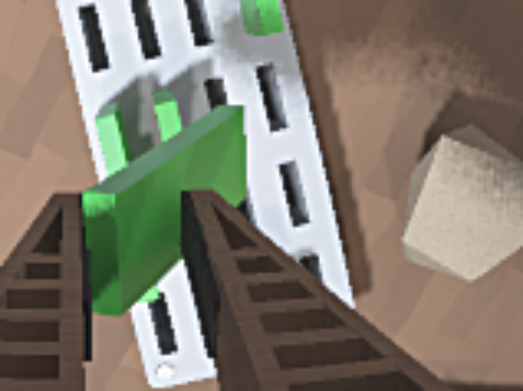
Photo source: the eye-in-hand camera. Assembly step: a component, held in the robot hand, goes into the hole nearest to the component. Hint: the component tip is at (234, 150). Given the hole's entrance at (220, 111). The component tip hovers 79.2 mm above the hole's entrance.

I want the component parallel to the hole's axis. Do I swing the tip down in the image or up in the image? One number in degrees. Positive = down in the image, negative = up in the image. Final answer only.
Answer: 7
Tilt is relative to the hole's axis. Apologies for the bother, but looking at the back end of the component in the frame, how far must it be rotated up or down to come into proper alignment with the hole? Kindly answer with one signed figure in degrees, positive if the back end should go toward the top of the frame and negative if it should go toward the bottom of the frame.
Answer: +7°
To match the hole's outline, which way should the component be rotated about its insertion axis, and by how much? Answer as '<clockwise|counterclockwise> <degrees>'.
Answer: counterclockwise 13
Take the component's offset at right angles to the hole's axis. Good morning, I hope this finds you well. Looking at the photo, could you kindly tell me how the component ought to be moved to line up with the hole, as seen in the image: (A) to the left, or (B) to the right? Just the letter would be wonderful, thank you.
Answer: B
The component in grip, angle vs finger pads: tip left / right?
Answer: right
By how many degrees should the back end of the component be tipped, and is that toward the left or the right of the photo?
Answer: 23°, toward the right.
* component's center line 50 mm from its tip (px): (141, 225)
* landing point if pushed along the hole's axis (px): (206, 114)
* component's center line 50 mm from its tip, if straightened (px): (265, 192)
